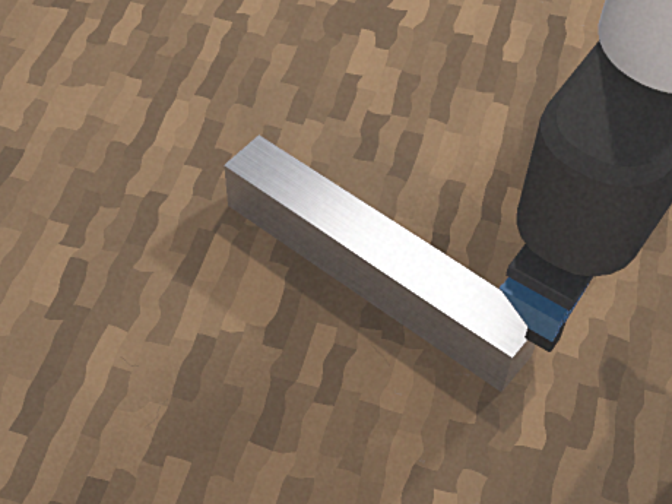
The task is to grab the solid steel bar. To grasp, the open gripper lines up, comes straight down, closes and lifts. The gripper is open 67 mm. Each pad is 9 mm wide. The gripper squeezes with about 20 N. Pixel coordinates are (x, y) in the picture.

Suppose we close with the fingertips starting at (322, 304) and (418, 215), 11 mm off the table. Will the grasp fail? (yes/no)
no
